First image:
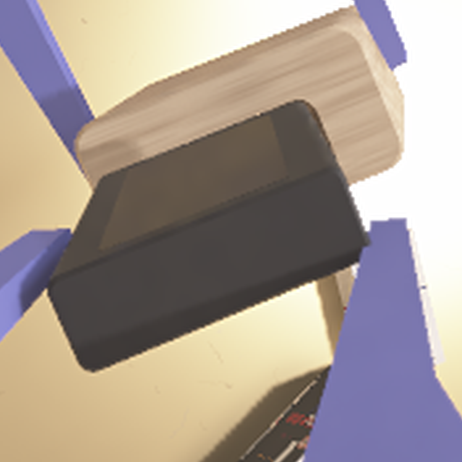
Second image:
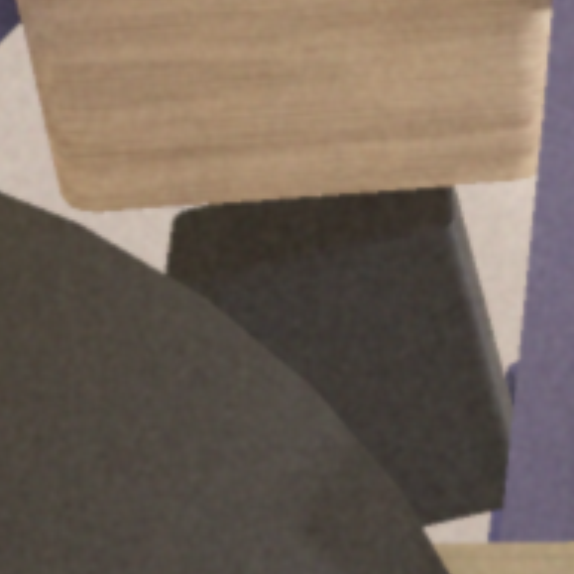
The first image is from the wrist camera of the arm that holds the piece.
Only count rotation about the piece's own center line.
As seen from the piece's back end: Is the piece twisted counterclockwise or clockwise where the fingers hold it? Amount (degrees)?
counterclockwise, 18 degrees

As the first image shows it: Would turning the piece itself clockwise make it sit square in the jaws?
yes

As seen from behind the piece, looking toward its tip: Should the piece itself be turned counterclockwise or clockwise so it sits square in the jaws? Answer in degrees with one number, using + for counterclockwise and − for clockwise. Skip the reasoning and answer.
-18
